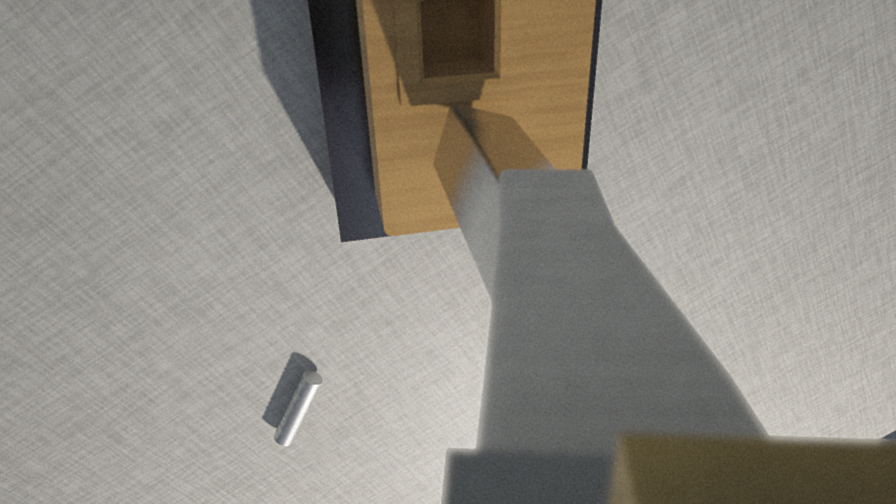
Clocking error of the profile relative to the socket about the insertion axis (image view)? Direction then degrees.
CW 17.8 deg
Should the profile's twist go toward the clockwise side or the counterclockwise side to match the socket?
counterclockwise
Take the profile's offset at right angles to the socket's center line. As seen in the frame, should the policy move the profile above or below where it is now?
Above
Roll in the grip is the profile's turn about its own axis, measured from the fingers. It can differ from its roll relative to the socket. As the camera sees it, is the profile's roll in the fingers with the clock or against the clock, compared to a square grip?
with the clock
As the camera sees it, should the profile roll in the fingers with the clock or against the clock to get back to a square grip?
against the clock
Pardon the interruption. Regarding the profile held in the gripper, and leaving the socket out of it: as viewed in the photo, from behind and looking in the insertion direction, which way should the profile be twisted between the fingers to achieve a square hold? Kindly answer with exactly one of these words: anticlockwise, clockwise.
anticlockwise
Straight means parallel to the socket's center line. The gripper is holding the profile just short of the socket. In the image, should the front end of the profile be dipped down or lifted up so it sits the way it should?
down
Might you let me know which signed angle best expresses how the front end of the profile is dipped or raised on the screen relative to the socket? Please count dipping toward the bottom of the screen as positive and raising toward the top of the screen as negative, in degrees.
-1.7°
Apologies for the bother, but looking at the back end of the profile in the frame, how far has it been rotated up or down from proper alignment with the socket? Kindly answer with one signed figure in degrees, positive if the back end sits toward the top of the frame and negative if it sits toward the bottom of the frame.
-1.7°
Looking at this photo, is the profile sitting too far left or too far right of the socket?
It's sitting too far right.
